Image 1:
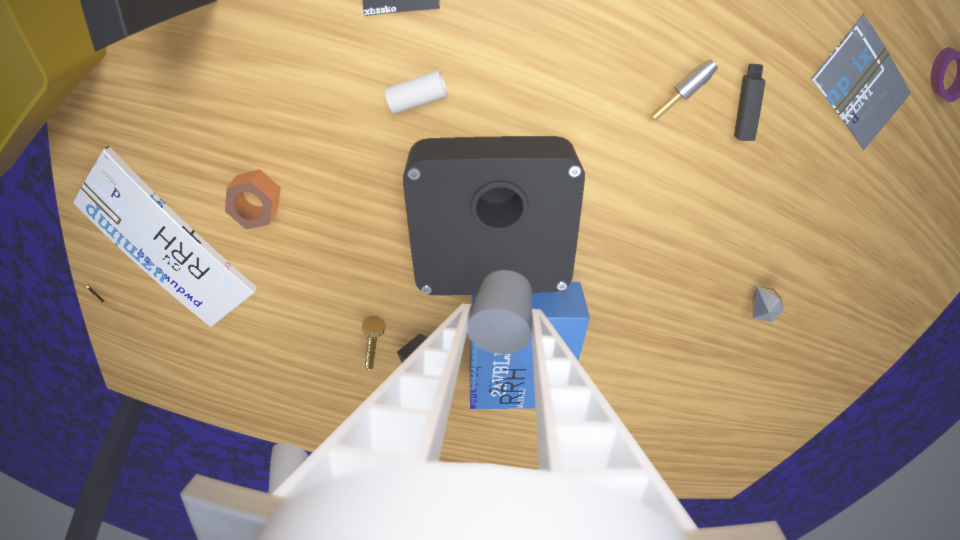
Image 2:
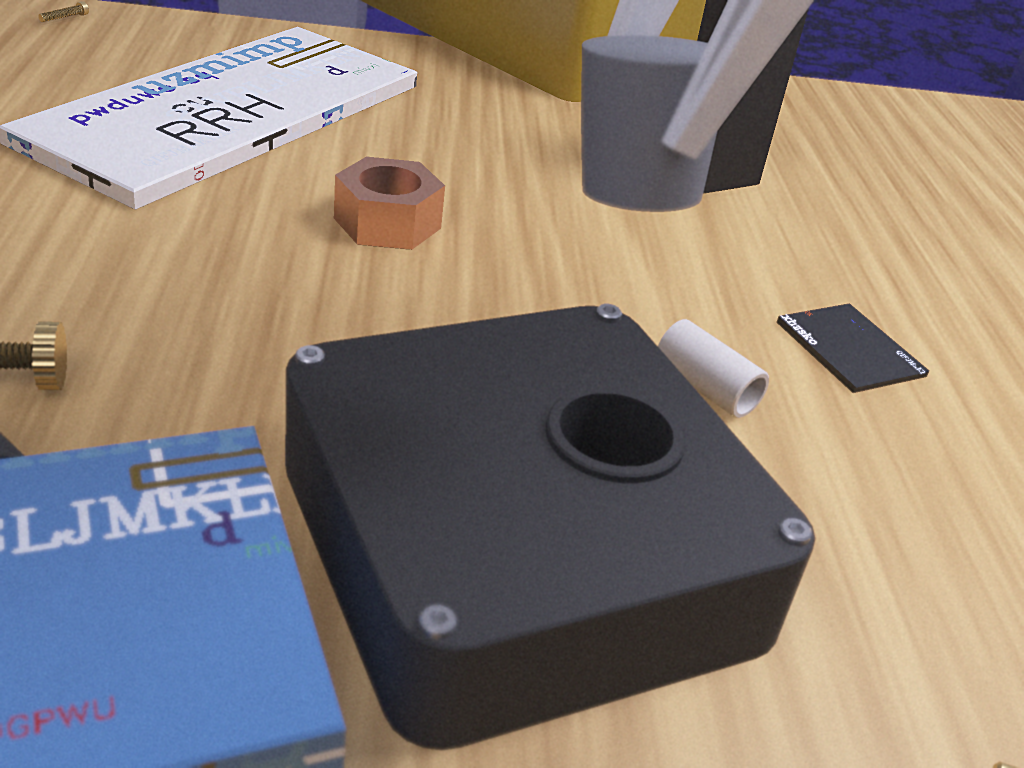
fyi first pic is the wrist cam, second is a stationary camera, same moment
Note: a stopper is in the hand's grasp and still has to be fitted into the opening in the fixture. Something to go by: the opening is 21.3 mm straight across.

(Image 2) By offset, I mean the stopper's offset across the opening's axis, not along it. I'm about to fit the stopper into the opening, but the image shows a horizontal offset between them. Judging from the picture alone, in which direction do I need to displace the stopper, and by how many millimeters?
Right, 4.5 mm.
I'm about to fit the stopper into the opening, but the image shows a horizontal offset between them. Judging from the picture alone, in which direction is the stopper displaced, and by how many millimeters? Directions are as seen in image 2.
Left, 4.5 mm.
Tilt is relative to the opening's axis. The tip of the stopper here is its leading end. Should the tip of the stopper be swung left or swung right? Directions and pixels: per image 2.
It should be swung left.
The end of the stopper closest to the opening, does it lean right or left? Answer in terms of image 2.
It leans right.
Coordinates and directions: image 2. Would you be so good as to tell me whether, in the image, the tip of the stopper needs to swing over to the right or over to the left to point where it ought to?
It needs to swing 6° over to the left.
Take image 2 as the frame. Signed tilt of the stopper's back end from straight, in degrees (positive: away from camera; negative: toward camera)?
+9°
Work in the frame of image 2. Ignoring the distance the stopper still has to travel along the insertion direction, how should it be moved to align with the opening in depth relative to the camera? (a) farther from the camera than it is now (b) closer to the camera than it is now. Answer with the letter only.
a
